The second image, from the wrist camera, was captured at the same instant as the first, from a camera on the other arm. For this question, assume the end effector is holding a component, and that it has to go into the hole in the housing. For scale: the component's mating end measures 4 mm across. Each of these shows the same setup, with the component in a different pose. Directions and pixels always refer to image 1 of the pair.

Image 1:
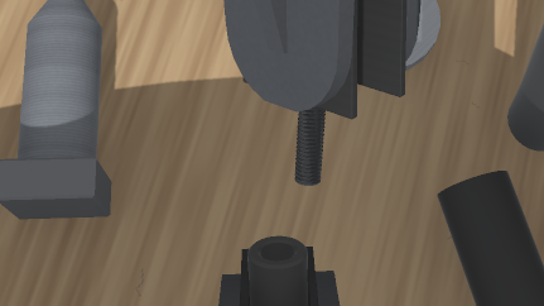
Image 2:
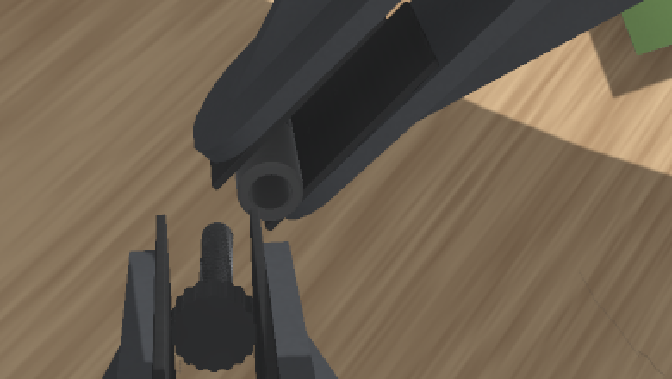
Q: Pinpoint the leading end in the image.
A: (307, 180)
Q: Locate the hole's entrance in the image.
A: (277, 250)
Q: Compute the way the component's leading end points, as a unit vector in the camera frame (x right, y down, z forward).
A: [-0.06, 0.95, 0.32]

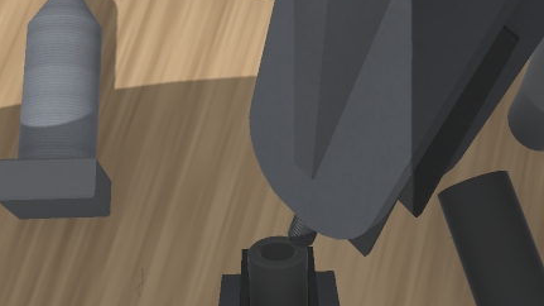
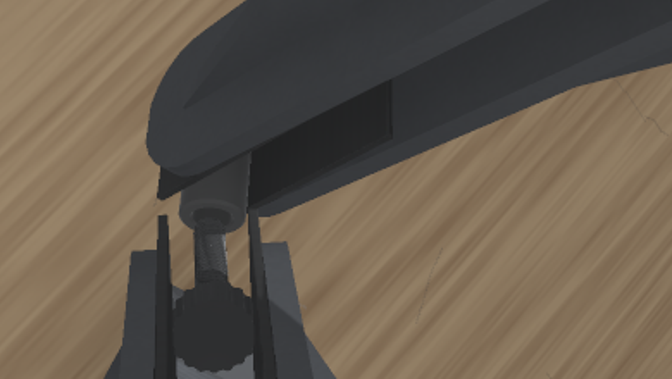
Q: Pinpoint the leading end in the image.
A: (301, 235)
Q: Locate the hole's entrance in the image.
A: (277, 250)
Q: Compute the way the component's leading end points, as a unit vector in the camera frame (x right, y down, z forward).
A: [-0.24, 0.69, 0.68]

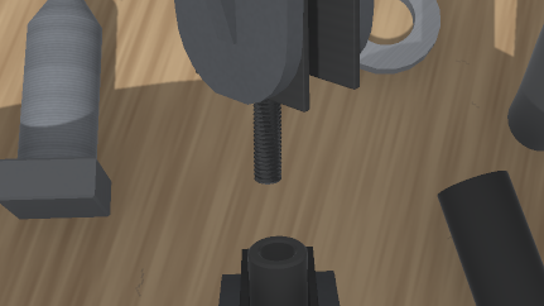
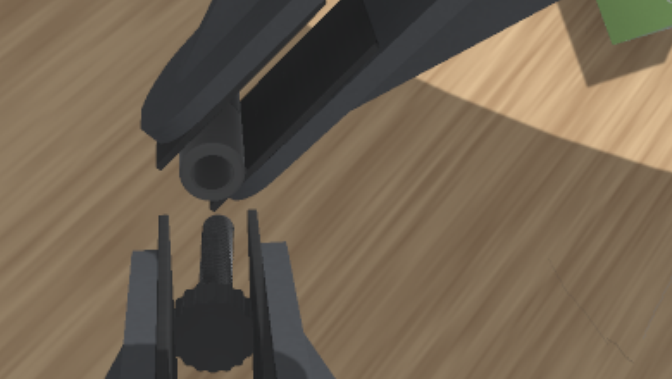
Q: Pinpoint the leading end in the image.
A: (267, 179)
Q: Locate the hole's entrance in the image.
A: (277, 250)
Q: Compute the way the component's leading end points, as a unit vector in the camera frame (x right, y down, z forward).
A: [0.00, 0.96, 0.28]

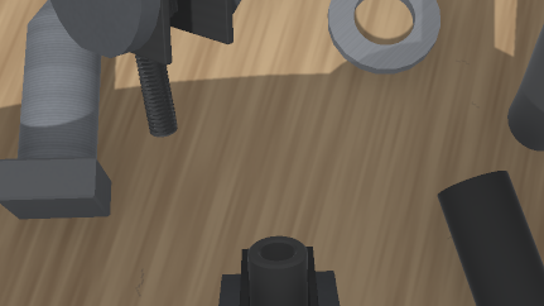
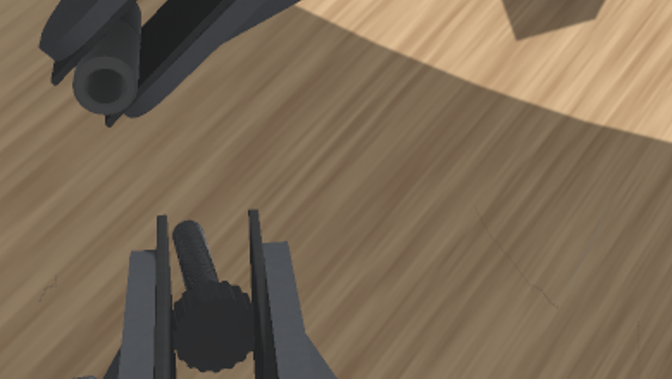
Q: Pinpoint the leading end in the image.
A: (164, 130)
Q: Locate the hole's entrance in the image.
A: (277, 250)
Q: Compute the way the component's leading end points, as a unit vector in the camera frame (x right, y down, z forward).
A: [0.10, 0.90, 0.42]

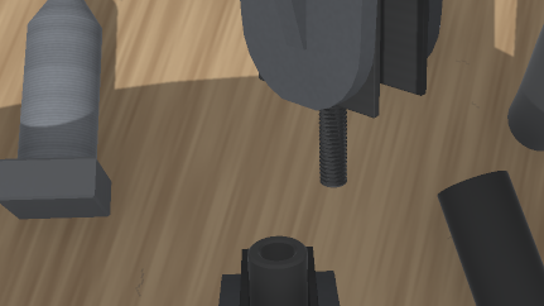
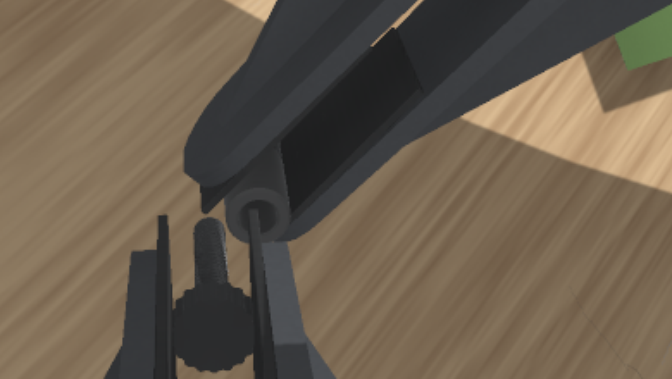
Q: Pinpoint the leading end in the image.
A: (333, 181)
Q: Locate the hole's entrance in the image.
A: (277, 250)
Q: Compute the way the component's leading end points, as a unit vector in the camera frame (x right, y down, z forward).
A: [0.02, 0.95, 0.32]
